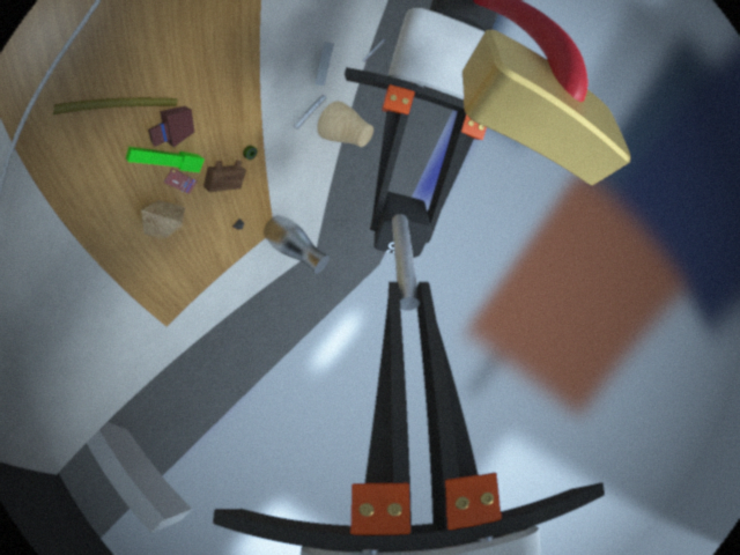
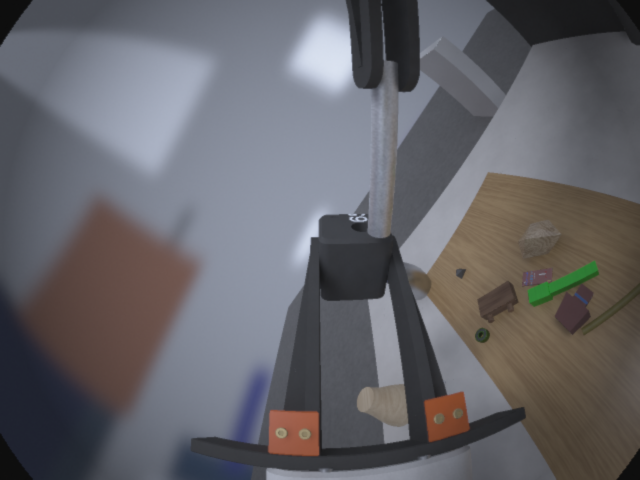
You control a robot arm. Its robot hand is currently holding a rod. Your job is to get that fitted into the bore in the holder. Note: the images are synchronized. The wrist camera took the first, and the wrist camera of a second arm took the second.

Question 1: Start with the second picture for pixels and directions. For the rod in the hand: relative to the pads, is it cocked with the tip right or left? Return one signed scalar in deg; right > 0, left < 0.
0
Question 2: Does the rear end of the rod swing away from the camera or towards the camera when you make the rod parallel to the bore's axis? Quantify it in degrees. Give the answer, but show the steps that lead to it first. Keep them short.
If it were straight, the rod would be seen about 62° from end-on
It's seen about 61° from end-on
Its rear end leans 62 - 61 = 1° towards the camera, so its tip points away from the camera
Answer: 1° away
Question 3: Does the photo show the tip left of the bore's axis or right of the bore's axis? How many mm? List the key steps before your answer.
Tip at (378, 232), bore at (361, 227)
Gap along the axis ≈ 6.1 mm
Pushed straight in, it lands at (377, 243)
Its miss has a component of 17.3 px right
Scale that way ≈ 2.05 px/mm
Offset = 17.3 / 2.05 = 8.4 mm
Answer: 8.4 mm right
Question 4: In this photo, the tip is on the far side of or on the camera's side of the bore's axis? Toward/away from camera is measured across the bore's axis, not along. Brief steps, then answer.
The second picture: tip at (378, 232), bore at (361, 227)
The first picture: tip at (399, 220), bore at (398, 236)
Let g be the gap along the axis, d the offset away from the second picture's camera, and s the offset to the right in the second picture
s ≈ 8.4 mm
In the second picture it looks -1.7 mm out along the axis: 0.89 g + 0.45 d - 0.02 s = -1.7
In the first picture it looks 1.3 mm across the axis (right is positive): -0.54 d - 0.84 s = 1.3
Solving: g = 6.1 mm, d = -15.5 mm
Answer: Camera's side
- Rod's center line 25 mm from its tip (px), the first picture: (402, 244)
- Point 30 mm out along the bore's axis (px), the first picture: (400, 264)
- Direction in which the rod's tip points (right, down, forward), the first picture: [0.00, -0.72, 0.70]
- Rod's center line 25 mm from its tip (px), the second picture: (382, 177)
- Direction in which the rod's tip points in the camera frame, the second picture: [0.04, 0.86, 0.52]
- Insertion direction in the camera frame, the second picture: [0.02, 0.87, 0.50]
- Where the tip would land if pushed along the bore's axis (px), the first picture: (399, 215)
